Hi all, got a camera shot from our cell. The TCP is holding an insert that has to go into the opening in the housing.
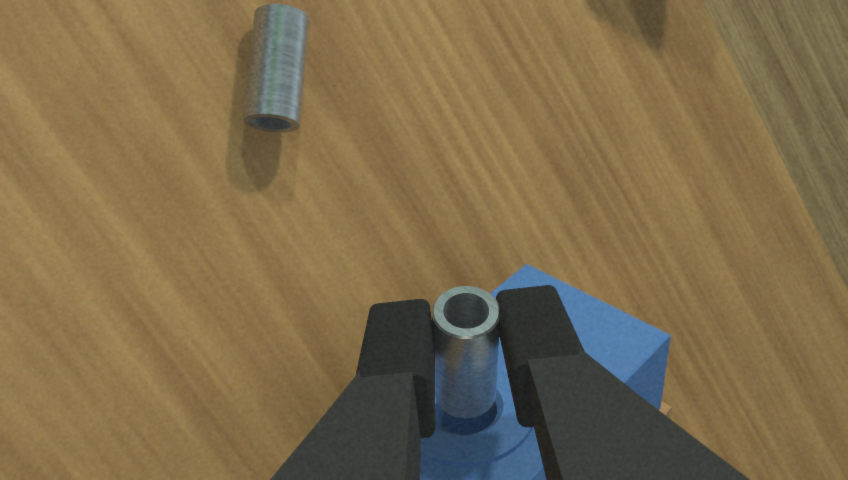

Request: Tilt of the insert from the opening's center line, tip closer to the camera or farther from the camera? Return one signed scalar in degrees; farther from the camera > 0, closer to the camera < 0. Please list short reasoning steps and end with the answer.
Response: If it were straight, the insert would be seen about 42° from end-on
It's seen about 34° from end-on
Its rear end leans 42 - 34 = 8° closer to the camera, so its tip points farther from the camera
=> 8

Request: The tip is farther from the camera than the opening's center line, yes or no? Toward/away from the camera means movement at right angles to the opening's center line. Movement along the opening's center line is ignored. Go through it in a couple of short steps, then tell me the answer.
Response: Tip at (465, 391), opening at (465, 405)
Gap along the axis ≈ 5.3 mm
Pushed straight in, it lands at (466, 409)
Its miss has a component of 4.5 px closer to the camera
Scale that way ≈ 3.82 px/mm
Offset = 4.5 / 3.82 = 1.2 mm
=> no

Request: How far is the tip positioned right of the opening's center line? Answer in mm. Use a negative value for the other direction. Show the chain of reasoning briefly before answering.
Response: Tip at (465, 391), opening at (465, 405)
Gap along the axis ≈ 5.3 mm
Pushed straight in, it lands at (466, 409)
Its miss has a component of 1.0 px right
Scale that way ≈ 4.98 px/mm
Offset = 1.0 / 4.98 = 0.2 mm
=> 0.2

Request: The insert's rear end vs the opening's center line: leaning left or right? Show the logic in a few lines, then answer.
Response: Tip at (465, 391)
20 mm back along its center line: (465, 328)
If it were straight, that would be at (460, 317)
The difference has a component of 4.9 px right
At about 5.53 px/mm, that's 4.9 / 5.53 = 0.9 mm
Its rear end leans asin(0.9 / 20) = 3° that way, so its tip points left
=> right

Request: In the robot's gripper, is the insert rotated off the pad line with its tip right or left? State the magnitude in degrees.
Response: 4 deg left

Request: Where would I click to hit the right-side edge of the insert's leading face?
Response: (496, 390)

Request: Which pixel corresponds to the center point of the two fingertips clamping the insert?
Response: (465, 321)

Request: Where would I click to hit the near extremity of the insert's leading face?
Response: (467, 418)

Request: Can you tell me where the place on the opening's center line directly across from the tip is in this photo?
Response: (464, 387)

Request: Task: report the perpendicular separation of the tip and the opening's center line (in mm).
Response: 1.2
